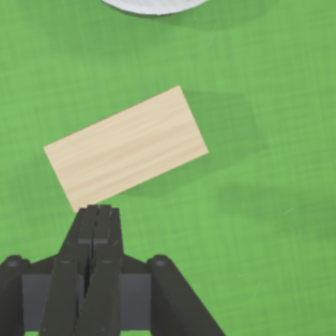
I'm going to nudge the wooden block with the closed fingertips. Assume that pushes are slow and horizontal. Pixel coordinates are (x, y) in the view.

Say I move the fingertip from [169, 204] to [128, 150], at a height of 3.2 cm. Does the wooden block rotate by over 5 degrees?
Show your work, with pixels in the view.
In the view, it goes mostly up.
The center of mass is at [126, 144].
The push's line passes through the center of mass.
Pushing up, through the center of mass, slides it with almost no turn.
Answer: No
